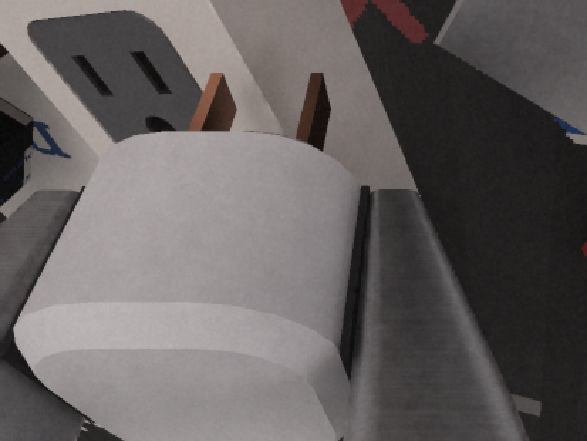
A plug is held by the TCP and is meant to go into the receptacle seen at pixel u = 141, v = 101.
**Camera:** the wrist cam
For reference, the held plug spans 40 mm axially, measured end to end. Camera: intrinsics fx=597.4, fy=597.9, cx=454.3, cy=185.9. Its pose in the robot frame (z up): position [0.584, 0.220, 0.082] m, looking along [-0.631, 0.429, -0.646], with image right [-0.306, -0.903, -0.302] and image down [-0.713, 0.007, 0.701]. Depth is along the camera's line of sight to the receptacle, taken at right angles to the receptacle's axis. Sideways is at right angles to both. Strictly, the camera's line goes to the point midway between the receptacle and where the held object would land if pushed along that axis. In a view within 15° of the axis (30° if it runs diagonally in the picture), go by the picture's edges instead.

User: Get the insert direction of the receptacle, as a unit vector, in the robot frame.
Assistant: [0.00, 0.00, -1.00]
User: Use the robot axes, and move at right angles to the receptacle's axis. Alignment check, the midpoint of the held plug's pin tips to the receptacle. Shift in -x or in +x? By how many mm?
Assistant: +x, 3 mm
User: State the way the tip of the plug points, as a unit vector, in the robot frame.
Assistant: [0.15, 0.27, -0.95]
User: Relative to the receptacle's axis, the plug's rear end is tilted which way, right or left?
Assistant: Right
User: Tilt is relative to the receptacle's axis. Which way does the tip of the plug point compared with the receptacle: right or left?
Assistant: Left
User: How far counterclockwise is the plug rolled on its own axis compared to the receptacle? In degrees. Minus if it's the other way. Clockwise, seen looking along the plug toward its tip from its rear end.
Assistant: -15
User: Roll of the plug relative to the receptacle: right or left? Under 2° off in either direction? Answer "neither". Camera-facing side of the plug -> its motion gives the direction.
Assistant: Right
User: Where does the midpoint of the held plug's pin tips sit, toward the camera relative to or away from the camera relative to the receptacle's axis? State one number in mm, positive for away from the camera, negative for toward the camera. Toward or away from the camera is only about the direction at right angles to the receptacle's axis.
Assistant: -25
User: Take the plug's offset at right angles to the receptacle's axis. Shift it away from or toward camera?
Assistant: Away
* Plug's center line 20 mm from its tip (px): [250, 237]
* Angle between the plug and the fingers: 0°
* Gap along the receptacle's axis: 3 mm
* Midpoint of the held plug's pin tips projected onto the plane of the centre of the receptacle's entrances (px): [293, 103]
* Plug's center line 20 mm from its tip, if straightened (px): [198, 225]
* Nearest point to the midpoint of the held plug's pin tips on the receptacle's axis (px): [127, 114]
